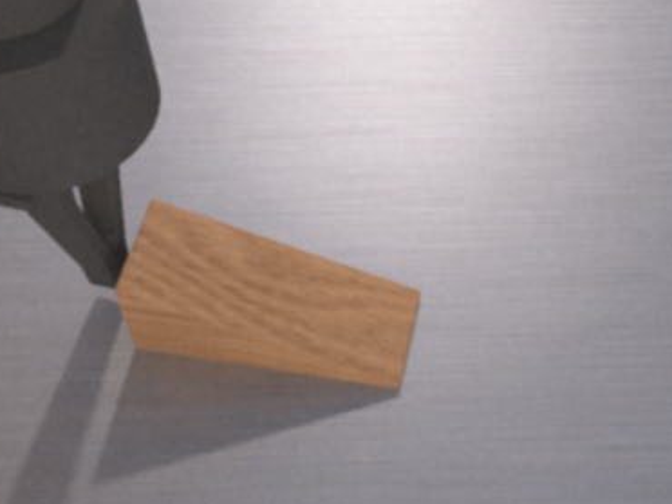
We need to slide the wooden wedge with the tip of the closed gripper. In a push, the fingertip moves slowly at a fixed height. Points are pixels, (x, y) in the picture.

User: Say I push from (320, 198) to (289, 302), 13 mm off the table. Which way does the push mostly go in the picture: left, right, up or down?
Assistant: down

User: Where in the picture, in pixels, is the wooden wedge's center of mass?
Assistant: (237, 296)

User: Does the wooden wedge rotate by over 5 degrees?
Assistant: Yes
